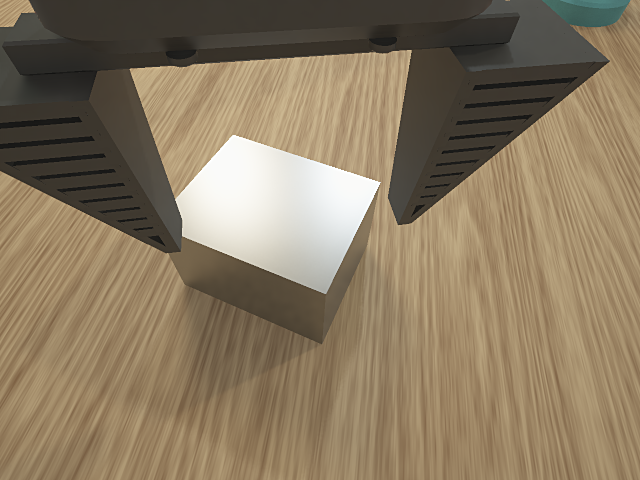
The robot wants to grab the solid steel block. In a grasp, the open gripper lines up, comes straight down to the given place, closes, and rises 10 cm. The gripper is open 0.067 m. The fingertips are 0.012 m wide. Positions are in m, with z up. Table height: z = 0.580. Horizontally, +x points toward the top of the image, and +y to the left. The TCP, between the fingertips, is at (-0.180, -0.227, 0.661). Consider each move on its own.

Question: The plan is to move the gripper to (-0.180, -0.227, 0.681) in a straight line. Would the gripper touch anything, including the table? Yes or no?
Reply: No

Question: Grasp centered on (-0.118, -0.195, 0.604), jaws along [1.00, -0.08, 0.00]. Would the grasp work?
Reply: No.

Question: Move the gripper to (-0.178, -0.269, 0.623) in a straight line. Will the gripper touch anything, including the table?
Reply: Yes.

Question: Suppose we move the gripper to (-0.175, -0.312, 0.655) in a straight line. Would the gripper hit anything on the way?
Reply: No

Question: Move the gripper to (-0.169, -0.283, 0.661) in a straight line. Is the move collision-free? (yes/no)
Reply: yes
